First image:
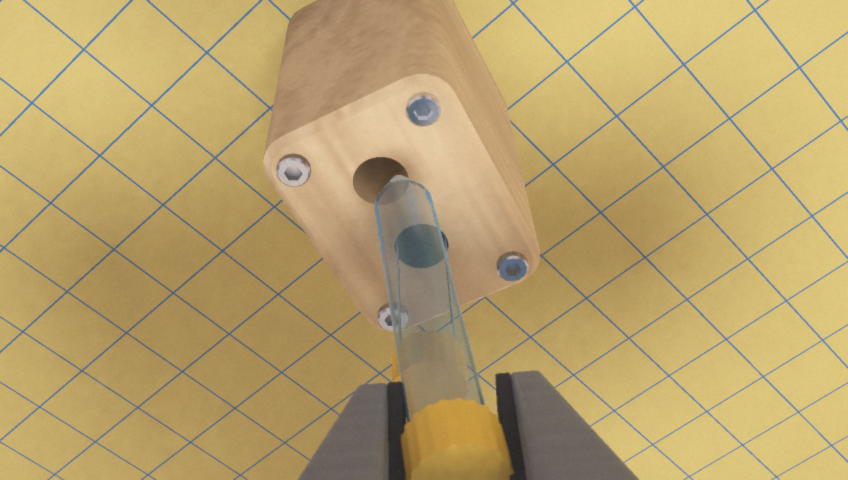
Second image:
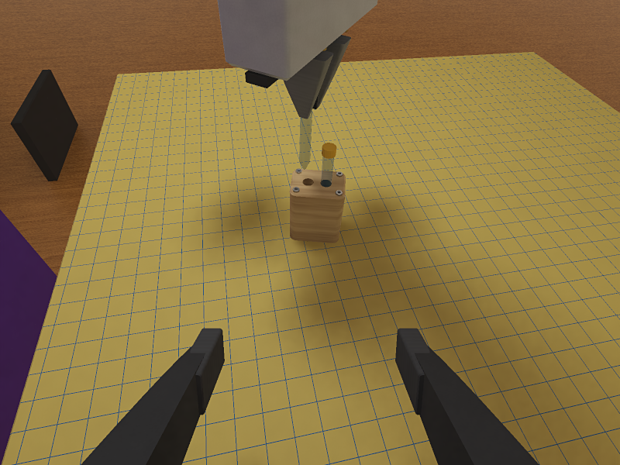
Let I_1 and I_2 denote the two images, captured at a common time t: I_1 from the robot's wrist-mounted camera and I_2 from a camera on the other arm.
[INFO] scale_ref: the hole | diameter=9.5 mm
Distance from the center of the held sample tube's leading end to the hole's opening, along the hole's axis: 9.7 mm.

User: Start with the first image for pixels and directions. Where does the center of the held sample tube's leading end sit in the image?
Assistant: (398, 181)
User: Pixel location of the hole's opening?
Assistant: (380, 181)
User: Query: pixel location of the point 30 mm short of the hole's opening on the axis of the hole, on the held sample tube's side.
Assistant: (381, 288)
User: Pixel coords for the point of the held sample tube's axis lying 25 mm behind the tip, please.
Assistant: (416, 267)
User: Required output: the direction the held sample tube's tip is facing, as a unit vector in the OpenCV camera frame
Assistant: [-0.12, -0.52, 0.85]
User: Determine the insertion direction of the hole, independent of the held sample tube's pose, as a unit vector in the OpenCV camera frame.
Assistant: [-0.04, -0.56, 0.83]
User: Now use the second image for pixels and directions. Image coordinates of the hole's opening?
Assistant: (308, 182)
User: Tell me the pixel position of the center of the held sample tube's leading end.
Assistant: (304, 168)
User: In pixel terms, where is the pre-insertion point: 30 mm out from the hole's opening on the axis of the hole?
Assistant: (309, 152)
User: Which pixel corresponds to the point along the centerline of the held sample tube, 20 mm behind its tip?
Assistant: (305, 147)
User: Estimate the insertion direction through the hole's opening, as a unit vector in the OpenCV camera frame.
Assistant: [-0.04, 0.66, 0.75]
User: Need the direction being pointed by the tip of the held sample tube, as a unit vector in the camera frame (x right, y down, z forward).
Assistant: [-0.04, 0.73, 0.69]
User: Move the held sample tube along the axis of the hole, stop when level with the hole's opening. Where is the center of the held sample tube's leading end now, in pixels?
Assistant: (304, 177)
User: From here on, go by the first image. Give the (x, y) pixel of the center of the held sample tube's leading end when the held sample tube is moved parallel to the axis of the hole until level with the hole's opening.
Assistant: (397, 150)
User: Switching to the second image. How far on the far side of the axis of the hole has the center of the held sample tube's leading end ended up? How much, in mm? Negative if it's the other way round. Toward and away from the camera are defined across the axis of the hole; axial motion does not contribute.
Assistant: 5.4
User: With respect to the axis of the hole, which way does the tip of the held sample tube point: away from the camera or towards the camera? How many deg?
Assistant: 5.4 degrees towards
